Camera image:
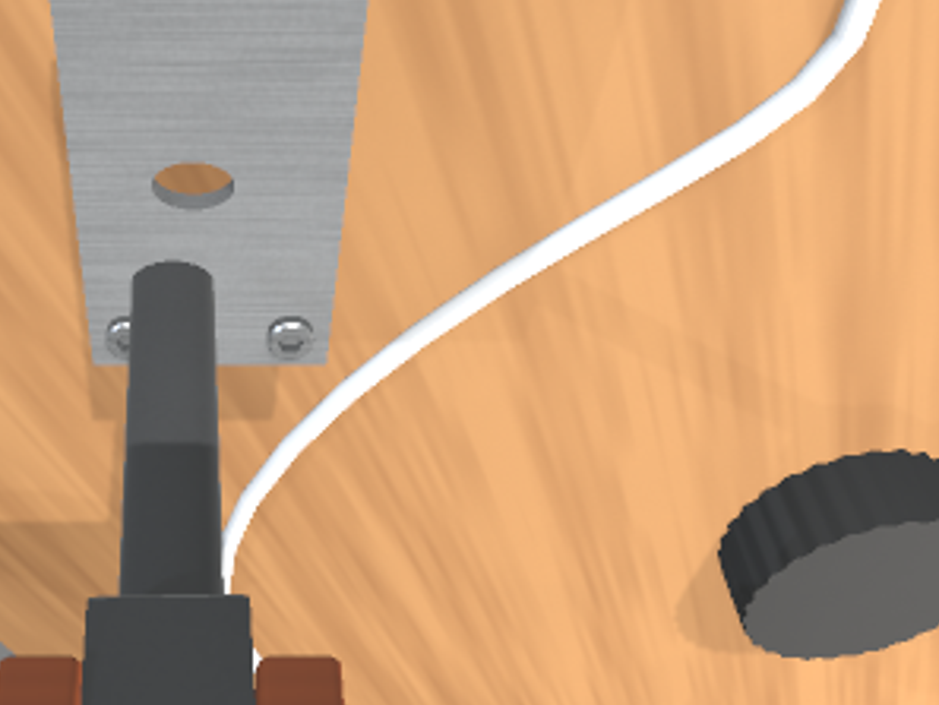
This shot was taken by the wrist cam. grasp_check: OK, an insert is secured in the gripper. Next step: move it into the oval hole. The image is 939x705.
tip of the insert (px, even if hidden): (172, 279)
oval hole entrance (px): (193, 186)
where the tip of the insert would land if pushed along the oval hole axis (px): (174, 222)
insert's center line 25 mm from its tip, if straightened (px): (167, 428)

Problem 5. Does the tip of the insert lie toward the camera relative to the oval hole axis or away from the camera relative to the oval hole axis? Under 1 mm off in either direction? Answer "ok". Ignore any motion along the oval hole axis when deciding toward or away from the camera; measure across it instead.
away

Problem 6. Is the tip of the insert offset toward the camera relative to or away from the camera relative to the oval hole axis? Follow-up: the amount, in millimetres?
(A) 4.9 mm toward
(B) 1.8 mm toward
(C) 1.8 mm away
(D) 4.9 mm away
D
